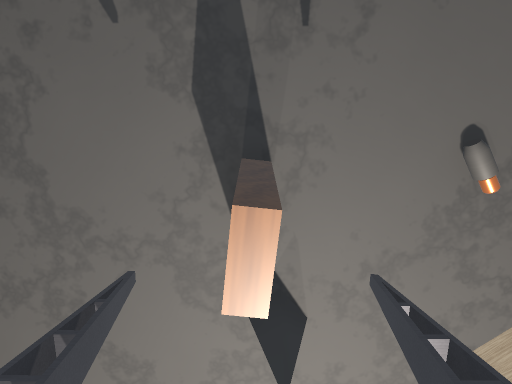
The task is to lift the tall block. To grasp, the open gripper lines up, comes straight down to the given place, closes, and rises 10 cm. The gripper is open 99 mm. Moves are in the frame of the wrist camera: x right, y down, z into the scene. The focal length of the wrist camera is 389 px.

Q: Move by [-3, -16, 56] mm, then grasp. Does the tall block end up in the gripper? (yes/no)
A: yes

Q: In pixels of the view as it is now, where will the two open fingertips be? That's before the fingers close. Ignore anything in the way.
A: [161, 226] and [335, 229]

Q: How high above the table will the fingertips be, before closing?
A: 75 mm

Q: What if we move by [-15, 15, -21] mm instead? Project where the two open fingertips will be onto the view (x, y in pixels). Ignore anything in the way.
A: [77, 331] and [346, 334]

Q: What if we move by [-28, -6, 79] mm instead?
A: [130, 240] and [288, 242]

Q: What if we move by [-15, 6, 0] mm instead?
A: [99, 291] and [334, 294]

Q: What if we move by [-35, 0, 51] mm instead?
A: [101, 257] and [280, 259]

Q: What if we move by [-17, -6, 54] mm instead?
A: [135, 244] and [312, 247]

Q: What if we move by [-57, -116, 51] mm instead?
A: [61, 46] and [240, 49]

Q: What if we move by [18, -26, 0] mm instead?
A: [178, 214] and [412, 217]
